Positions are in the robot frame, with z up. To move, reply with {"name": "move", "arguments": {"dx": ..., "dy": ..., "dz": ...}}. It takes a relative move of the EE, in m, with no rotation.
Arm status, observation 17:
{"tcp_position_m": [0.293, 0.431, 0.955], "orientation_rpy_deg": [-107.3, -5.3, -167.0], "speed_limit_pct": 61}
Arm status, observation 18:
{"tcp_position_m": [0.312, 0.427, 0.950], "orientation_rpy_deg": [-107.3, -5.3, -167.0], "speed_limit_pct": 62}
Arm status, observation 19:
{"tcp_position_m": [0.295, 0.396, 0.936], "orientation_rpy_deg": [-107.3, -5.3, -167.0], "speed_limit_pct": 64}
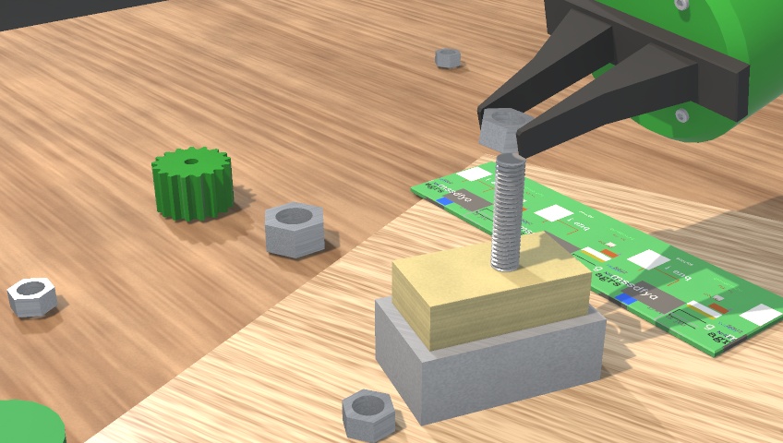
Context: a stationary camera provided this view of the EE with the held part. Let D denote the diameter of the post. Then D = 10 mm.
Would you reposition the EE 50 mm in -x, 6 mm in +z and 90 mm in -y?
{"name": "move", "arguments": {"dx": -0.050, "dy": -0.090, "dz": 0.006}}

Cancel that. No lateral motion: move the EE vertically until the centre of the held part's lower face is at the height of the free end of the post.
{"name": "move", "arguments": {"dx": 0.000, "dy": 0.000, "dz": -0.006}}

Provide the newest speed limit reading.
64%

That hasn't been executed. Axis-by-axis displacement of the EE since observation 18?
[-0.017, -0.031, -0.014]
